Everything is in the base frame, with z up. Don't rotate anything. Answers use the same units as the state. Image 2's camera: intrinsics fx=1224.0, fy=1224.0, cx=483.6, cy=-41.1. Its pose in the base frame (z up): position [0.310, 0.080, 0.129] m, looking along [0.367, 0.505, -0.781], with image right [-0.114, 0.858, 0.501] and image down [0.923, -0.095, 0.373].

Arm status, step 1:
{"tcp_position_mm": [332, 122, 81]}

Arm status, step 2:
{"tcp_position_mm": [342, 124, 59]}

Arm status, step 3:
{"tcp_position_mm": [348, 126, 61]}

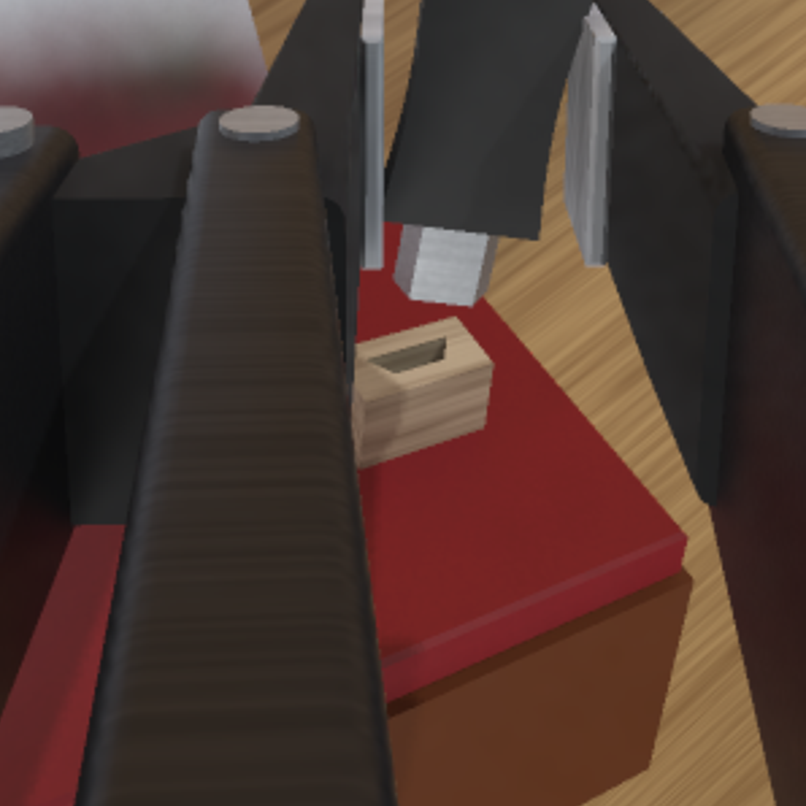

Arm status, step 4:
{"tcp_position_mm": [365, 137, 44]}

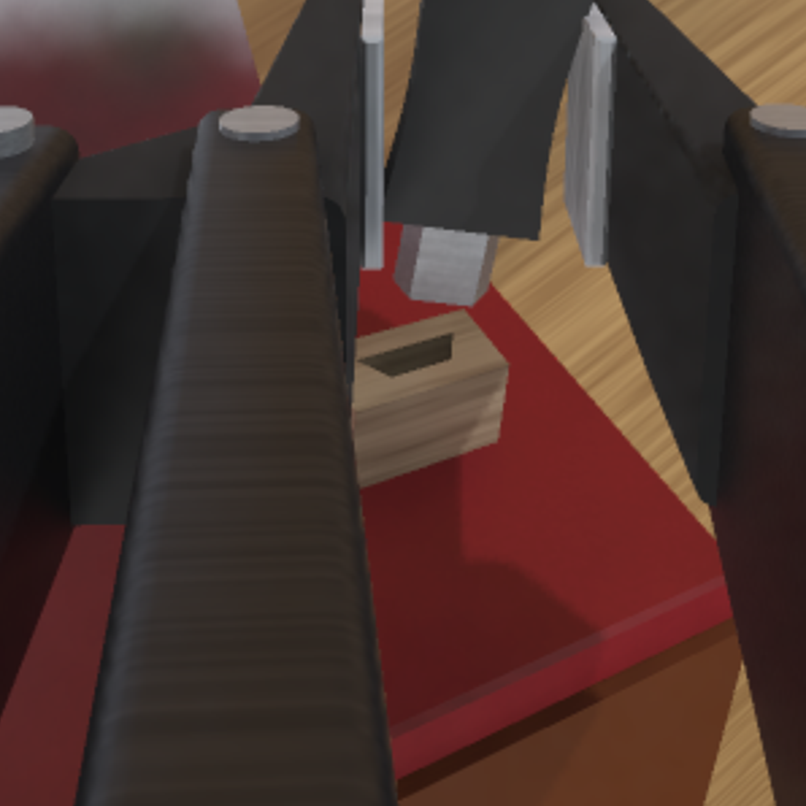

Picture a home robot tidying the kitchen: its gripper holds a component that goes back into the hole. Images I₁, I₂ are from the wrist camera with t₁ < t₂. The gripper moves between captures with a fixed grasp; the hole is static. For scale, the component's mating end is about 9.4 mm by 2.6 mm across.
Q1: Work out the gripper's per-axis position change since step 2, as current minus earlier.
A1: [23, 13, -15]
